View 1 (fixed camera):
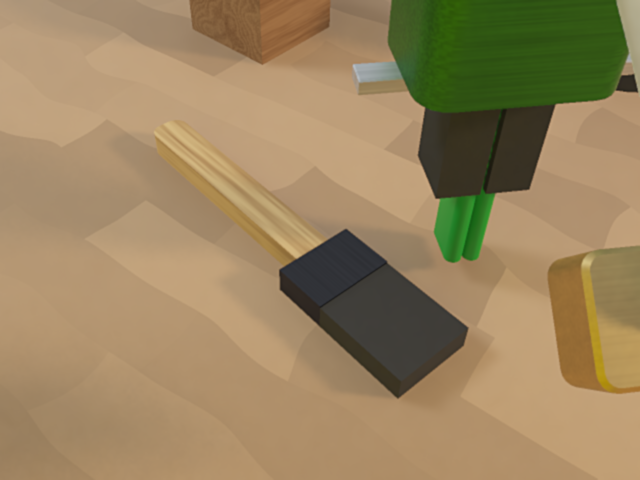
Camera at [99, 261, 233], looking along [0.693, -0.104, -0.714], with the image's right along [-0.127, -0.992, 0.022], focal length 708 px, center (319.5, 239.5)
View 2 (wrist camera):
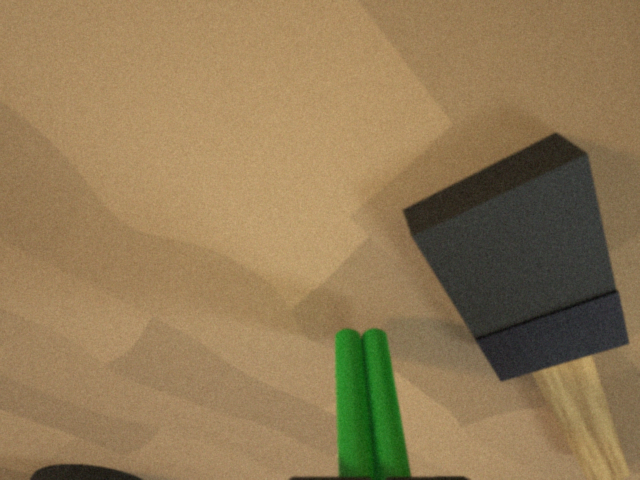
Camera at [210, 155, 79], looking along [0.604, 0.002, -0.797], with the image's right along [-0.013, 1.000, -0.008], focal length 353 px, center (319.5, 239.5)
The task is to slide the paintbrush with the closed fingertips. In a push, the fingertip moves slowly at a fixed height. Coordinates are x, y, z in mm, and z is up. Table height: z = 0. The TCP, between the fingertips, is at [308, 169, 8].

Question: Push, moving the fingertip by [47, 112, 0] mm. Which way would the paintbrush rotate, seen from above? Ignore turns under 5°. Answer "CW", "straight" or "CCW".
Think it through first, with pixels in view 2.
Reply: The push goes from [359, 348] to [626, 422].
In view 2, it goes mostly right.
The center of mass is at [555, 356]. Projected to the push's height, it's at [558, 362].
The push's line passes below the center of mass.
Pushing right, below the center of mass, turns it counterclockwise.
Answer: CCW
